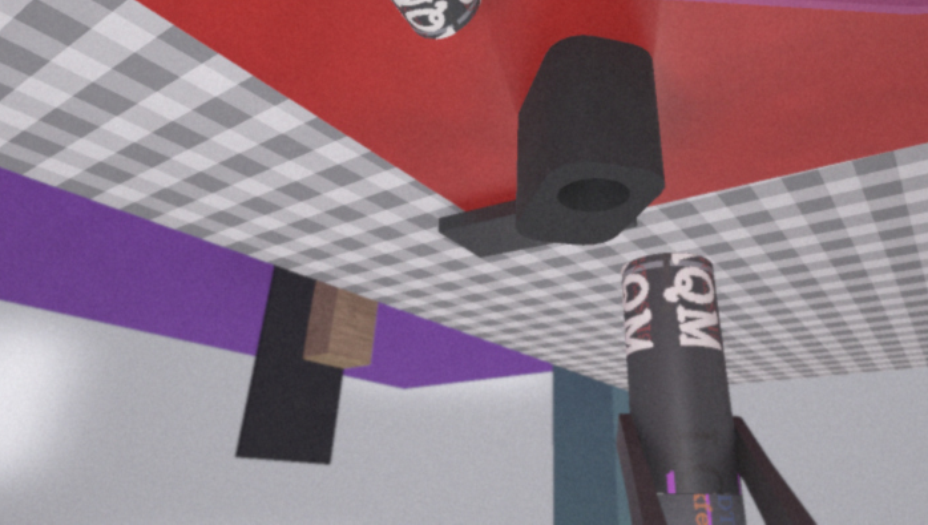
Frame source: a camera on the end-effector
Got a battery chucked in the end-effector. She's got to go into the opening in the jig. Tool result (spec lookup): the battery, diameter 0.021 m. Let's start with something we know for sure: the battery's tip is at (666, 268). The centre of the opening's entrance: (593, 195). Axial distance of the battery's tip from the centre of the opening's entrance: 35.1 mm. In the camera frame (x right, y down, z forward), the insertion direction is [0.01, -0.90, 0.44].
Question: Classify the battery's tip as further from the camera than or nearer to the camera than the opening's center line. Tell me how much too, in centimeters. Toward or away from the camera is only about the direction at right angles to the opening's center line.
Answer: 2.89 cm nearer

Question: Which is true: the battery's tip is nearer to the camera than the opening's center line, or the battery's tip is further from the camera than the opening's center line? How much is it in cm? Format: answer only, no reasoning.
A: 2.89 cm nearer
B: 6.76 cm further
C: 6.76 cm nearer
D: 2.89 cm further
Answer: A

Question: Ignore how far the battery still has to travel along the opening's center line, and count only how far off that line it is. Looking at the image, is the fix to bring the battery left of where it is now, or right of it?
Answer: The fix is to bring it left.

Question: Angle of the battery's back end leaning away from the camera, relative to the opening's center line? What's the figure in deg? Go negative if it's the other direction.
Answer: 0

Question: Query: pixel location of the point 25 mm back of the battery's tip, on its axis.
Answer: (676, 377)

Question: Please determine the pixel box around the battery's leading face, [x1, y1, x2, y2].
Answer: [621, 251, 712, 282]

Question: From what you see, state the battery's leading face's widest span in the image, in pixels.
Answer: 92

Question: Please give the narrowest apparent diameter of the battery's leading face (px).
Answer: 31

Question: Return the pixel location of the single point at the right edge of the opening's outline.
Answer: (630, 193)

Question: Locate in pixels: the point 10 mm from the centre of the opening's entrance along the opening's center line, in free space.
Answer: (594, 225)

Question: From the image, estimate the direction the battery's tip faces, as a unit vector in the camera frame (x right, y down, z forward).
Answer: [0.01, -0.90, 0.44]

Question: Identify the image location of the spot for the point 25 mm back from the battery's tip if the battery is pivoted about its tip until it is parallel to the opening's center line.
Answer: (676, 377)

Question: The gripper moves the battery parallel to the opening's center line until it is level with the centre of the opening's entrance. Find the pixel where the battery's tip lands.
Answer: (654, 140)
